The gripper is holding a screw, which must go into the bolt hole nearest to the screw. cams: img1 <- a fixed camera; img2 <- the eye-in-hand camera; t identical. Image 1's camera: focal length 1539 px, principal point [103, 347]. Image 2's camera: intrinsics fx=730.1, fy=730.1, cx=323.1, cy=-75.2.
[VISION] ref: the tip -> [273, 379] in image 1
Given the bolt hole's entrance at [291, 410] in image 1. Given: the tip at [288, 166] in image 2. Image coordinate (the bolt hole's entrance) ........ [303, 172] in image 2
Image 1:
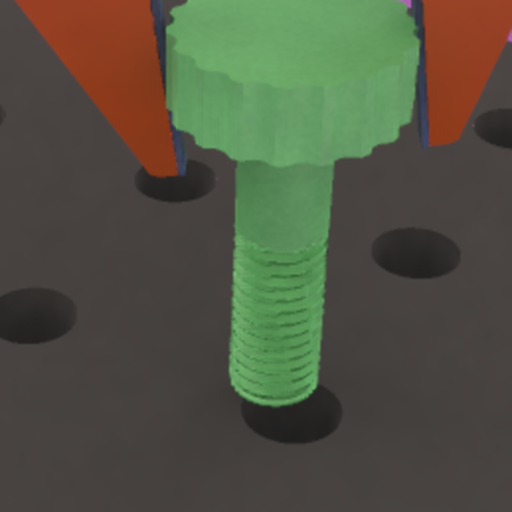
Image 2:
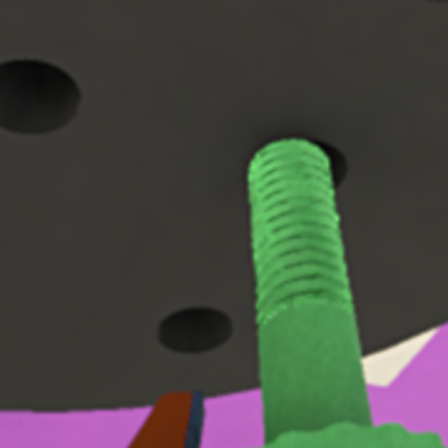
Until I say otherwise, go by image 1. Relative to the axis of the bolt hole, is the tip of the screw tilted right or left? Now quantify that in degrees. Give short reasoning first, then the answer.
Tip at [273, 379]
50 mm back along its center line: [291, 43]
If it were straight, that would be at [291, 43]
The difference has a component of 0.0 px right
At about 8.8 px/mm, that's 0.0 / 8.8 = 0.0 mm
Its tail end leans asin(0.0 / 50) = 0° that way
=> 0°
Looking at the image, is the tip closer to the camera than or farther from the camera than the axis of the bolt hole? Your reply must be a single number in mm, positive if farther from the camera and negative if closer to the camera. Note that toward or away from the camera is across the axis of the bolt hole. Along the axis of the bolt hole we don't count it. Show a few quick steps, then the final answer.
Image 1: tip at [273, 379], bolt hole at [291, 410]
Image 2: tip at [288, 166], bolt hole at [303, 172]
Let g be the gap along the axis, d the offset away from image 1's camera, and s the offset to the right in image 1
s ≈ -2.7 mm
In image 1 it looks 3.9 mm out along the axis: 0.76 g + 0.65 d + 0.01 s = 3.9
In image 2 it looks -1.1 mm out along the axis: 0.75 g - 0.65 d + 0.09 s = -1.1
Solving: g = 2.0 mm, d = 3.7 mm
=> 3.7
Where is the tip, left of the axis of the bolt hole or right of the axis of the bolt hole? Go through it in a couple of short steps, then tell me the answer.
Tip at [273, 379], bolt hole at [291, 410]
Gap along the axis ≈ 2.0 mm
Pushed straight in, it lands at [272, 391]
Its miss has a component of 20.1 px left
Scale that way ≈ 7.49 px/mm
Offset = 20.1 / 7.49 = 2.7 mm
=> left
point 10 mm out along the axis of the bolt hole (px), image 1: [295, 351]
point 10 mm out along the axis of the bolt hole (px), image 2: [311, 227]
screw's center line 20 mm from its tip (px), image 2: [302, 290]
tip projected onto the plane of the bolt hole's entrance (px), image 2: [287, 156]
